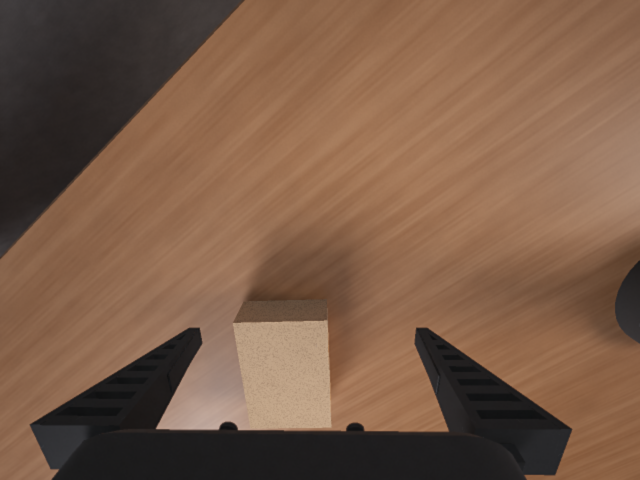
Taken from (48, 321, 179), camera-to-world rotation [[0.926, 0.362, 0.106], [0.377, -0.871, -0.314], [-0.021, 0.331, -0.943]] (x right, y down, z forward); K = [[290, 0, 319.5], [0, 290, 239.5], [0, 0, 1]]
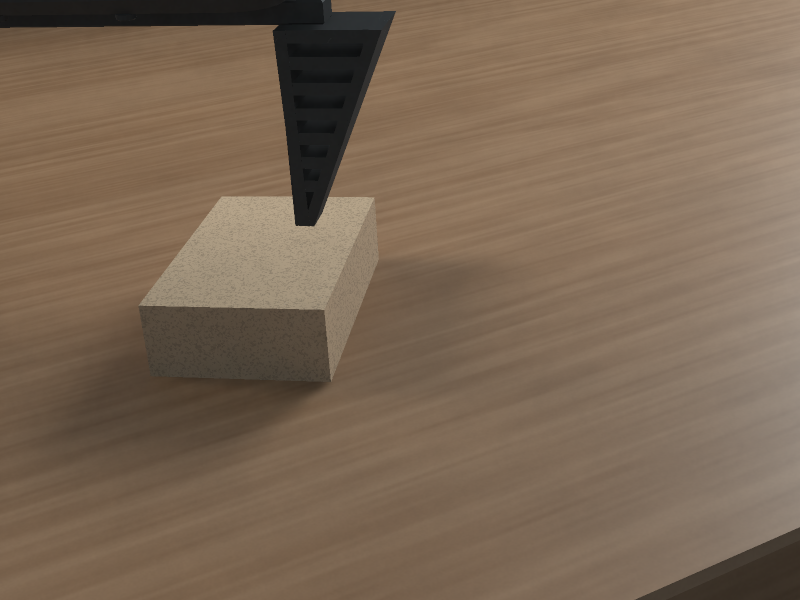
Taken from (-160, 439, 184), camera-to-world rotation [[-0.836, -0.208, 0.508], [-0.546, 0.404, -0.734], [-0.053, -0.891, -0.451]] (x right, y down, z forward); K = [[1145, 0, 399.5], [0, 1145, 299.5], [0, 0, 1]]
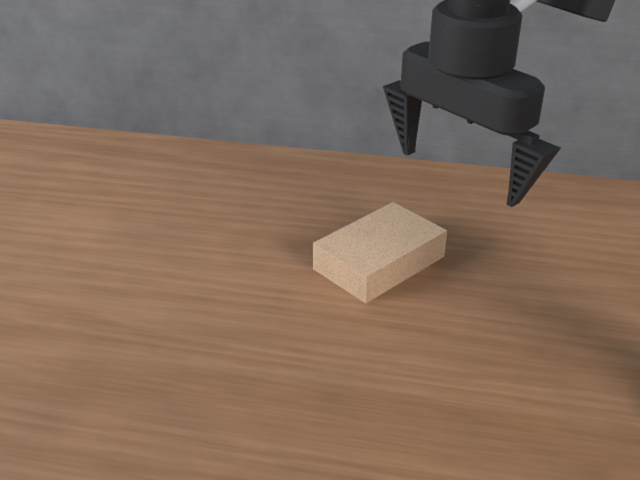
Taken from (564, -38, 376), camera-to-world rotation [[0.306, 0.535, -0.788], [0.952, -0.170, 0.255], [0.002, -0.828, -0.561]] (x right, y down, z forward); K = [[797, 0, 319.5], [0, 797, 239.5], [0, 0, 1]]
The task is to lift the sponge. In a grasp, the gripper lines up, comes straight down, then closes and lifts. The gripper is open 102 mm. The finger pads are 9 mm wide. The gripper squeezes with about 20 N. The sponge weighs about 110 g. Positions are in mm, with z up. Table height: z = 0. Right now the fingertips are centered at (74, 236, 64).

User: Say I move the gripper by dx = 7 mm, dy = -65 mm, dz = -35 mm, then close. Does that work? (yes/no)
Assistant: no

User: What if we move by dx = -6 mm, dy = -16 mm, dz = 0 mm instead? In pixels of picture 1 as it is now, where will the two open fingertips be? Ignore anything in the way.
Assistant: (181, 355) and (387, 356)

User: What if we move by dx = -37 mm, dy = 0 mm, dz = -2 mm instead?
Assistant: (127, 307) and (342, 306)
